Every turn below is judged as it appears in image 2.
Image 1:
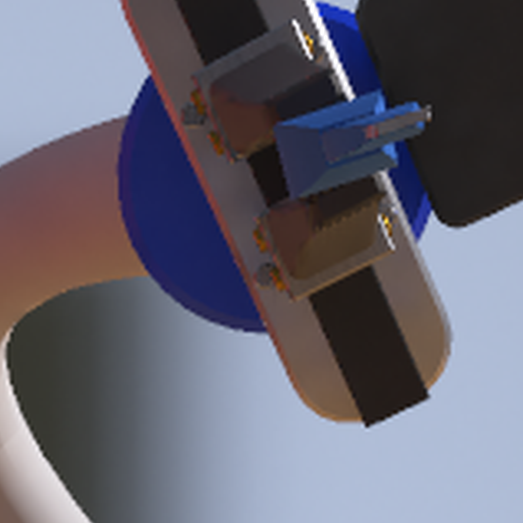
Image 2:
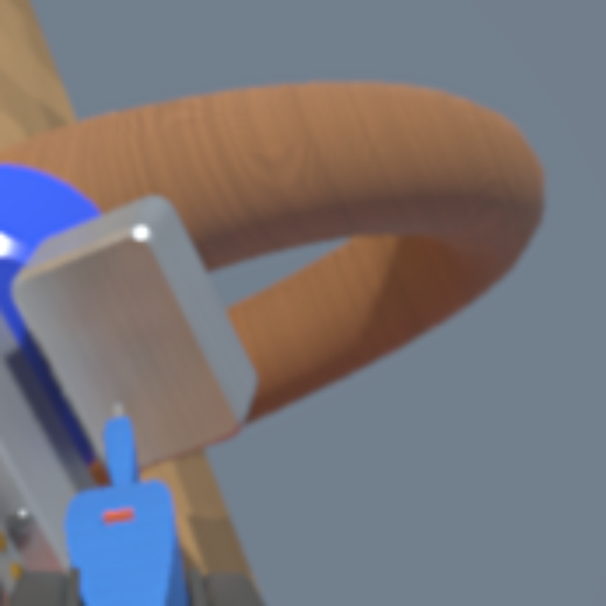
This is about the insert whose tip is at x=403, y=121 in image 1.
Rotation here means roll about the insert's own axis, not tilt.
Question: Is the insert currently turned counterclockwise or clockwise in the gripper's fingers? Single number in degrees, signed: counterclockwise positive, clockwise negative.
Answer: +10
